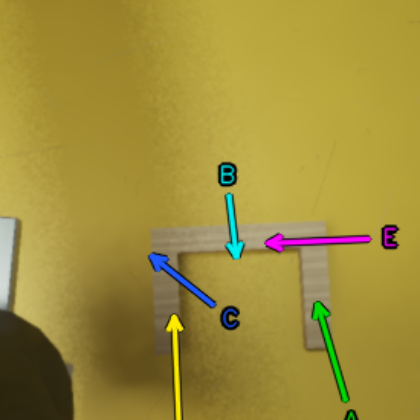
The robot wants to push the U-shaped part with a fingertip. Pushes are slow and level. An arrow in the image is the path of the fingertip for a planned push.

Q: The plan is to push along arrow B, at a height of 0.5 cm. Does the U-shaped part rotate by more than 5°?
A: No.
